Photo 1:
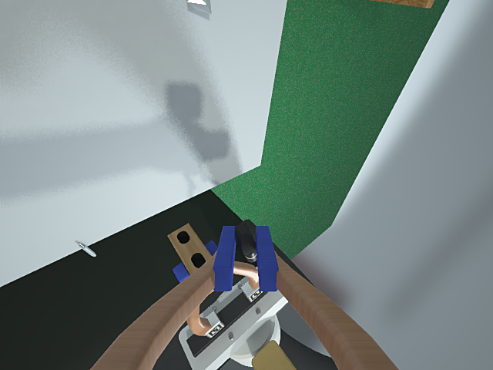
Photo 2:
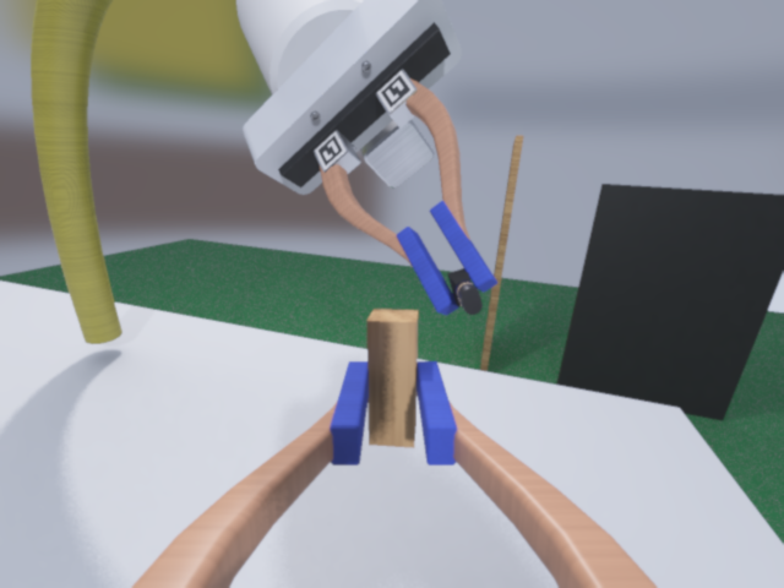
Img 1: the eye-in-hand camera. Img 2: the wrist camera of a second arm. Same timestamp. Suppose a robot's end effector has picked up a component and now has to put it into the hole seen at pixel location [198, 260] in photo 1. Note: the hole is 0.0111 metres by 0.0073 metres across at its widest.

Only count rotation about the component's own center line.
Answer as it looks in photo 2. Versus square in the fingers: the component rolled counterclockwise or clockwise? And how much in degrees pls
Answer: clockwise, 20°
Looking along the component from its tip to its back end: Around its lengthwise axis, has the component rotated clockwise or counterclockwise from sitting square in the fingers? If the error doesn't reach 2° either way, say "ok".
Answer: clockwise
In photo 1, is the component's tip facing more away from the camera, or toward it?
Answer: away
